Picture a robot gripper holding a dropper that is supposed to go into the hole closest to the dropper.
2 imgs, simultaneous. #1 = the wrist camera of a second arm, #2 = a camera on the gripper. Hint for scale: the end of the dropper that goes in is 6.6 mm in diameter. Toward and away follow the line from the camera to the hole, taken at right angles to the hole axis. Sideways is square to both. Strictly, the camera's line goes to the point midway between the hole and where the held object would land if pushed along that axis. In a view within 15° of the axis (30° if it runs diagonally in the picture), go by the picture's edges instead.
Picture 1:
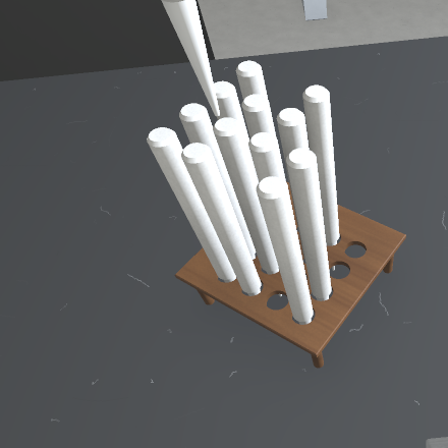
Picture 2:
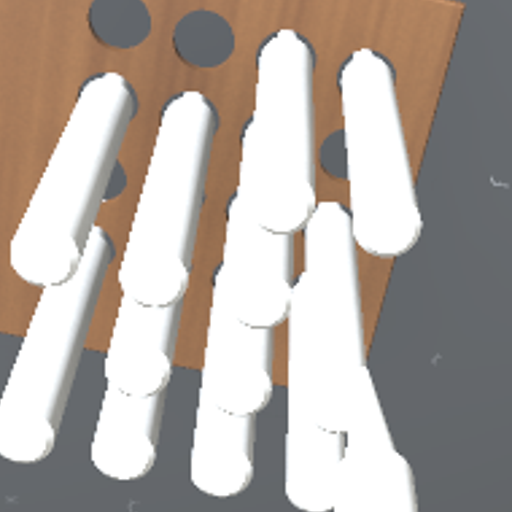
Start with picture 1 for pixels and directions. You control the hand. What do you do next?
It's lined up and straight, so push it straight in.

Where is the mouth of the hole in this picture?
(277,300)

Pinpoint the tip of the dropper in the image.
(217,114)

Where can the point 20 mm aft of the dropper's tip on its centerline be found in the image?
(183,13)

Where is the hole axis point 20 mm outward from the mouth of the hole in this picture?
(266,270)

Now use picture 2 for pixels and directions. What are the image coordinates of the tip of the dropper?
(363,372)

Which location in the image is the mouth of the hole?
(348,156)

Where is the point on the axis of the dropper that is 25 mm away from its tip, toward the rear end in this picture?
(373,486)

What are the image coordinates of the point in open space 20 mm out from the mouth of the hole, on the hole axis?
(351,199)

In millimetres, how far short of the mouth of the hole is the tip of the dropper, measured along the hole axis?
79 mm

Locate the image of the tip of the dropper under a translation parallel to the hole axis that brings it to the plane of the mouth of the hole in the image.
(345,152)

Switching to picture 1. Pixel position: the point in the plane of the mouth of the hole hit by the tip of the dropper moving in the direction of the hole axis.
(278,299)
